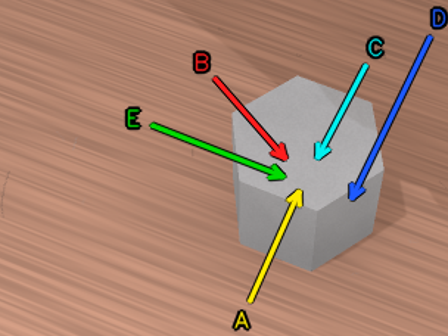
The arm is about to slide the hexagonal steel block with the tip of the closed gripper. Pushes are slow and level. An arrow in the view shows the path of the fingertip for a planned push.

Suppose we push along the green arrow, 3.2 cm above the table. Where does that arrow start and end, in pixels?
From (152, 125) to (282, 176)

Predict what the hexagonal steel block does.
It slides, and turns counterclockwise by about 30° (seen from above).
